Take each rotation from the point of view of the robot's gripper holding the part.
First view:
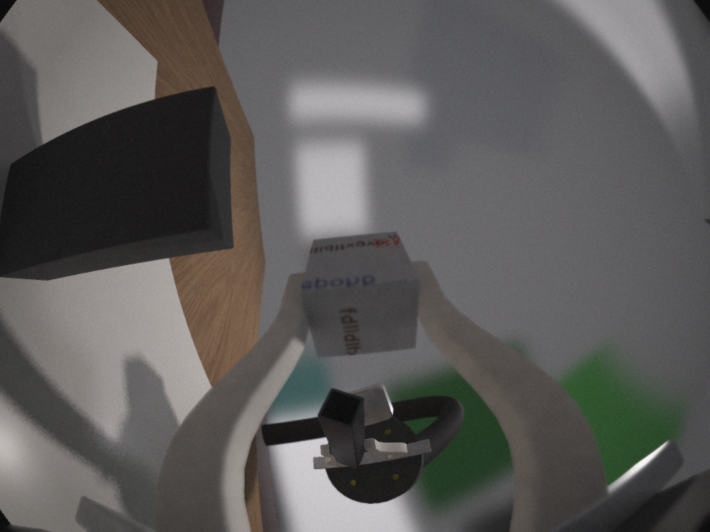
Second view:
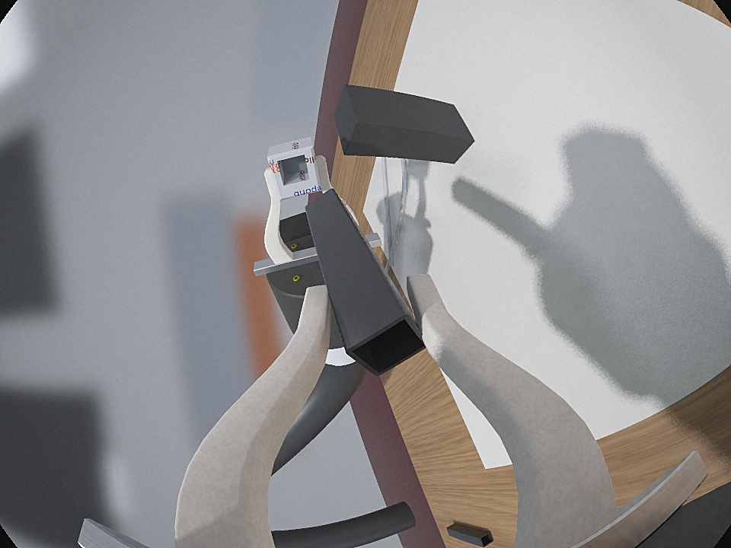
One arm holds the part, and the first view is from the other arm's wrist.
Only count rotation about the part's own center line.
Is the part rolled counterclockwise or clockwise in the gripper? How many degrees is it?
counterclockwise, 24.4°
